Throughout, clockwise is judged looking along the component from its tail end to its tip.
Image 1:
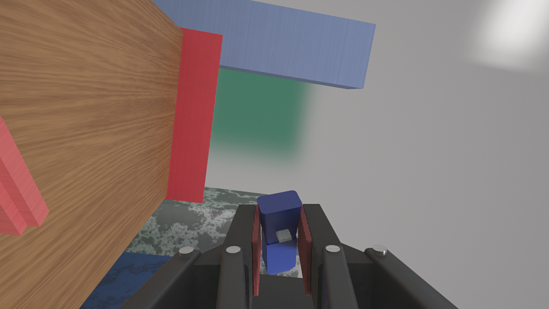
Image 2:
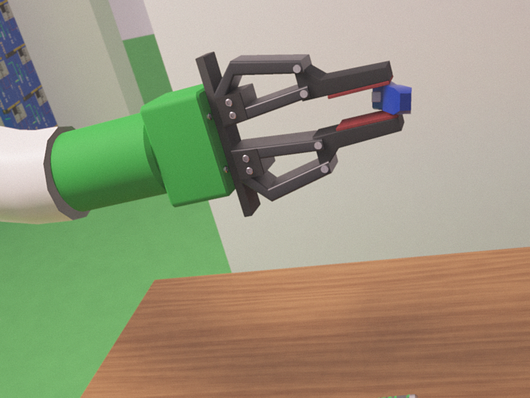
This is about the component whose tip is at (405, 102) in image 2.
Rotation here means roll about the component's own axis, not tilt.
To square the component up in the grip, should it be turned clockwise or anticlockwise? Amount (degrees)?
15.5° clockwise
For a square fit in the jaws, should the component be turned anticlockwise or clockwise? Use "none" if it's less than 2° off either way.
Clockwise
